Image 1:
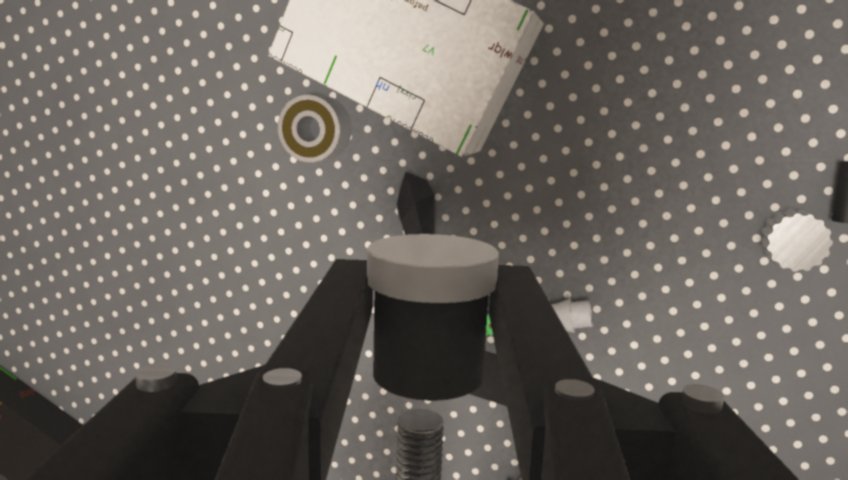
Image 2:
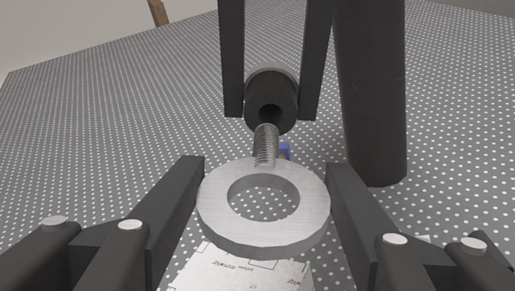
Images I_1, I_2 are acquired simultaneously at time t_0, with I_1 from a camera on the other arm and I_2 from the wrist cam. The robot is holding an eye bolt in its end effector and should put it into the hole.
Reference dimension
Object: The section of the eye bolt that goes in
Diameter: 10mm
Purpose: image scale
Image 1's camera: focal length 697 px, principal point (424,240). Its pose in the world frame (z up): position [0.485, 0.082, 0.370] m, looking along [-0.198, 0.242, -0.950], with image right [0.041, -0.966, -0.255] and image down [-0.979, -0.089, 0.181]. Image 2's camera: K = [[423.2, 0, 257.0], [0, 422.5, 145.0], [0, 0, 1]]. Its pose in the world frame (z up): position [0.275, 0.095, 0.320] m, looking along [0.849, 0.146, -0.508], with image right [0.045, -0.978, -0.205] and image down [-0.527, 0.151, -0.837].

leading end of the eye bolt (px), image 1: (420,419)
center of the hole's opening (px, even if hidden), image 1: (428,376)
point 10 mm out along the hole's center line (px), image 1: (426,421)
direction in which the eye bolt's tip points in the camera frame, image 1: [0.04, -0.97, -0.24]
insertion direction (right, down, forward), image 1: [0.03, -0.97, -0.23]
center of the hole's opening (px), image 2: (270,115)
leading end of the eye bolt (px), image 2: (266,133)
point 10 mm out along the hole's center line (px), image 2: (270,127)
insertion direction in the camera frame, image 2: [0.04, -0.56, 0.83]
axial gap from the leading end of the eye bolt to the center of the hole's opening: 10.7 mm
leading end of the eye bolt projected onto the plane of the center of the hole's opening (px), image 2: (267,119)
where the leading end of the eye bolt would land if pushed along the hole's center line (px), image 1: (422,371)

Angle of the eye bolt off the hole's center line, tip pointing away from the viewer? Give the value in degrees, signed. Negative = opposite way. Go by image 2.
-1

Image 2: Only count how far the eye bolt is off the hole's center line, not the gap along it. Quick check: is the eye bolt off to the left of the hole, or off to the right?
It's off to the left.

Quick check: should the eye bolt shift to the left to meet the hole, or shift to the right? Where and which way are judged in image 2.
It should shift to the right.

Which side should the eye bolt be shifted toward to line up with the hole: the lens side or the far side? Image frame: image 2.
the lens side

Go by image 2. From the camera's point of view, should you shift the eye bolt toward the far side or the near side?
The near side
